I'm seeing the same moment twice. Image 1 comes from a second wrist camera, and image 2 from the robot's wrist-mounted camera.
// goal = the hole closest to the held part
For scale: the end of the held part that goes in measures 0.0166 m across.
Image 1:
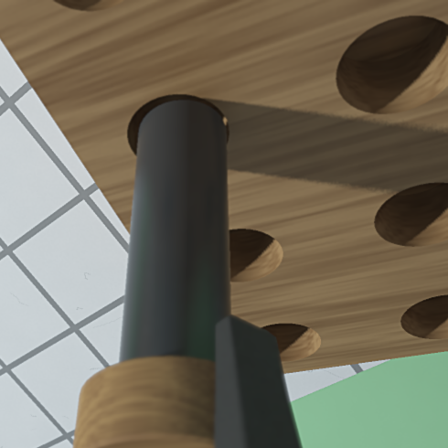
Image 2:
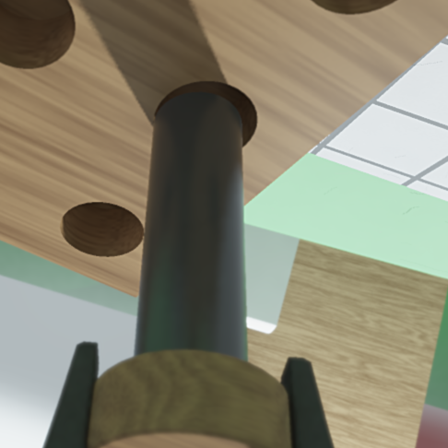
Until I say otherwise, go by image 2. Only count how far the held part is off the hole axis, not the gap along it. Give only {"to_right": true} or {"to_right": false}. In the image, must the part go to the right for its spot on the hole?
{"to_right": true}

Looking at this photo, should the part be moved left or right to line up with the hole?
It should be moved right.

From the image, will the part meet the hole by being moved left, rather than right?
No
